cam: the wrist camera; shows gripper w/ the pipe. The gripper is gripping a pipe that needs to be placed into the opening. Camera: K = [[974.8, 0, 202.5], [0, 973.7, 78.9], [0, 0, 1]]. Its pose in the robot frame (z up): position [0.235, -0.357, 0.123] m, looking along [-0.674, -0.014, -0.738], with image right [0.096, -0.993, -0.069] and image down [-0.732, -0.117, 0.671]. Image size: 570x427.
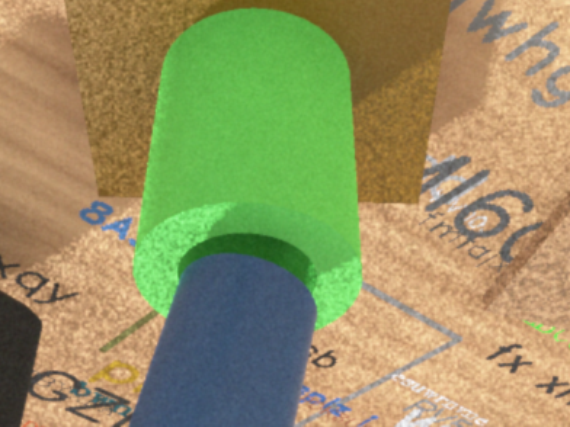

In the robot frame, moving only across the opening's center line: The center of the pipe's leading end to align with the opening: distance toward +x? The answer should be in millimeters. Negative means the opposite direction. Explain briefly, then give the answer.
Move to the right ≈ -0.2 mm, along [0.10, -0.99, 0.00]
Move further from the camera ≈ 2.9 mm, along [-0.99, -0.10, 0.00]
x: -0.2 × 0.1 + 2.9 × -0.99 = -2.9 mm
Answer: -2.9
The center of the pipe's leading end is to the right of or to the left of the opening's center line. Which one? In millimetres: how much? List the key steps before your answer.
Leading end at [247, 301], opening at [246, 277]
Gap along the axis ≈ 5.5 mm
Pushed straight in, it lands at [248, 263]
Its miss has a component of 1.3 px to the right
Scale that way ≈ 8.13 px/mm
Offset = 1.3 / 8.13 = 0.2 mm
Answer: 0.2 mm right
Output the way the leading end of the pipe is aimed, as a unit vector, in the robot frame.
[-0.01, -0.19, -0.98]
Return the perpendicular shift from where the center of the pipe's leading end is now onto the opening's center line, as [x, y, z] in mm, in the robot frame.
[-2.9, -0.1, 0.0]
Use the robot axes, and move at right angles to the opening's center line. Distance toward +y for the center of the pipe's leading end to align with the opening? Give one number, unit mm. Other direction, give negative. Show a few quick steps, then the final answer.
Move to the right ≈ -0.2 mm, along [0.10, -0.99, 0.00]
Move further from the camera ≈ 2.9 mm, along [-0.99, -0.10, 0.00]
y: -0.2 × -0.99 + 2.9 × -0.1 = -0.1 mm
Answer: -0.1
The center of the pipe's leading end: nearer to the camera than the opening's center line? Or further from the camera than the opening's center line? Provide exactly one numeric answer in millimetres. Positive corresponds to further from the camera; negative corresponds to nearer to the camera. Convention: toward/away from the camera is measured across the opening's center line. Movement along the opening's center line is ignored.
-2.9
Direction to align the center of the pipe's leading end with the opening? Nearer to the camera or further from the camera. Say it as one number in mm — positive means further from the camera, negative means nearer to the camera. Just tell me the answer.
2.9
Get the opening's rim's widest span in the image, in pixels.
140
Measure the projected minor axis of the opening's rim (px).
84
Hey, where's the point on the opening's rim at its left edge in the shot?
[177, 273]
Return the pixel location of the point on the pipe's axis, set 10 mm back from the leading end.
[227, 373]
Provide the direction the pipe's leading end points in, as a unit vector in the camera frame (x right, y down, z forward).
[0.25, -0.63, 0.74]
